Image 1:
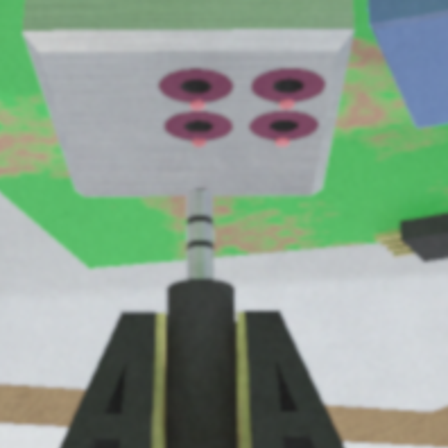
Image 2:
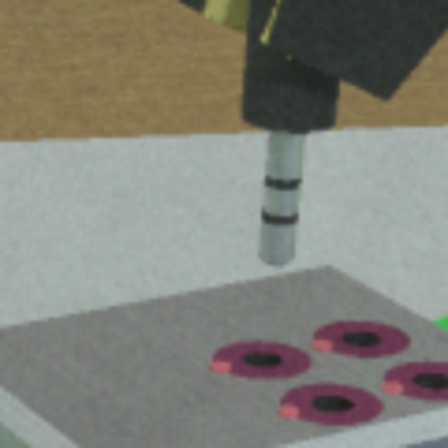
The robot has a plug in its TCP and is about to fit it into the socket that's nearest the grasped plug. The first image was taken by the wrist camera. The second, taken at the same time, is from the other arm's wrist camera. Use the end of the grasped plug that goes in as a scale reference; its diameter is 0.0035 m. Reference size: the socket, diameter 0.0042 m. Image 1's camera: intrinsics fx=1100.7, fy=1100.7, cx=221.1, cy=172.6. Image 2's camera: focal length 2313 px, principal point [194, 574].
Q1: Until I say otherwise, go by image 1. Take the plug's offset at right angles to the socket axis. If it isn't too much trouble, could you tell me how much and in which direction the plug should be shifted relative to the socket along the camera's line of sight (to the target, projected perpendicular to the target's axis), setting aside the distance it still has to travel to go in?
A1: 0.8 mm away from the camera
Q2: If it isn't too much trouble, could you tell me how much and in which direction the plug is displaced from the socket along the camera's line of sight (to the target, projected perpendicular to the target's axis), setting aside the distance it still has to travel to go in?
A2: 0.8 mm toward the camera
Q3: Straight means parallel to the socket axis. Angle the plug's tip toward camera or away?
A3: toward
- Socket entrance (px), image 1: [198, 126]
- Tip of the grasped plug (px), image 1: [199, 191]
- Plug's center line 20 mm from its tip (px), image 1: [200, 334]
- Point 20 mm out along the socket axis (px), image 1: [197, 262]
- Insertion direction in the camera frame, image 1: [0.00, -0.92, 0.40]
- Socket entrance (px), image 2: [262, 360]
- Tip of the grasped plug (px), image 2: [275, 261]
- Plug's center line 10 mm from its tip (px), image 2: [284, 160]
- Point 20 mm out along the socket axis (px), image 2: [273, 162]
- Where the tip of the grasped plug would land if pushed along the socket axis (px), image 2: [270, 359]
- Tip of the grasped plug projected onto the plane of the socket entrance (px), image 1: [200, 124]
